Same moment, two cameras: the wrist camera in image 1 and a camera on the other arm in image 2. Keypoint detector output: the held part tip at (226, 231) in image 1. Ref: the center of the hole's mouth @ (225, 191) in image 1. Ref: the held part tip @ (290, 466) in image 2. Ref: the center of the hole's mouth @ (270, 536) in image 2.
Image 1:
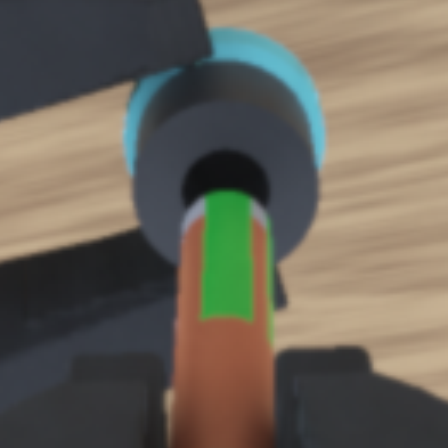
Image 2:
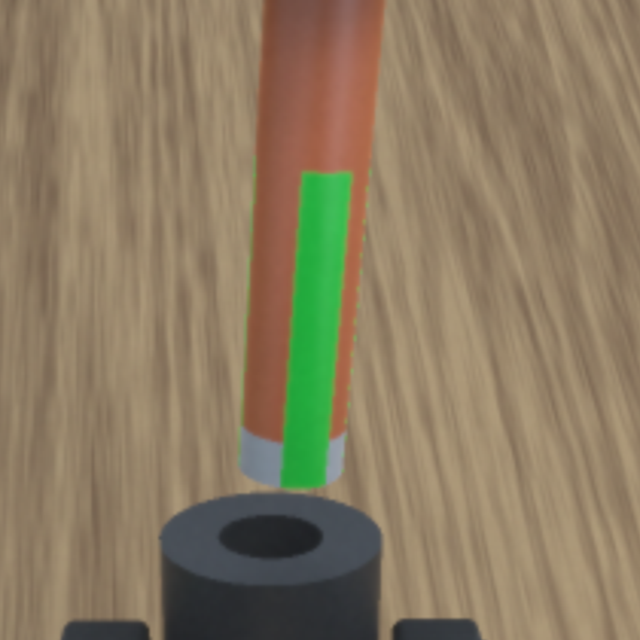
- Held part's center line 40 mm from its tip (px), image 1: (223, 431)
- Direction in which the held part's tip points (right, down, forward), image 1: [0.00, -0.55, 0.83]
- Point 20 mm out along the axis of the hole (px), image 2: (270, 323)
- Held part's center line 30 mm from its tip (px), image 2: (315, 120)
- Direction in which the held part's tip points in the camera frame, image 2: [-0.06, 0.83, 0.55]
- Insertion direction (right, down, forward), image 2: [0.00, 0.85, 0.52]
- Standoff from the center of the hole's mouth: 7.1 mm
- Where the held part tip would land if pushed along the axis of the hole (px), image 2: (289, 538)
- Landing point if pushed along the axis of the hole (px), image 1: (226, 207)
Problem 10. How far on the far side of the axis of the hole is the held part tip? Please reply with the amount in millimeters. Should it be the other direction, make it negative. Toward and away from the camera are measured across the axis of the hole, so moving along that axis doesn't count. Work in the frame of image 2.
-0.5
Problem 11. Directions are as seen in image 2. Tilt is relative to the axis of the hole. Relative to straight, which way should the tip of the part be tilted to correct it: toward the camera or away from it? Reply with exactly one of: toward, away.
toward
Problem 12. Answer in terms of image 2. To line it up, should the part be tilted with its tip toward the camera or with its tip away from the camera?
Tilt it 2° with its tip toward the camera.
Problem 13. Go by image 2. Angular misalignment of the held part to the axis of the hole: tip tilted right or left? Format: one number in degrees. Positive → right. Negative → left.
-4
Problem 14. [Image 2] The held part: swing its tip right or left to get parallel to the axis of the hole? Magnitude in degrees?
Right, 4°
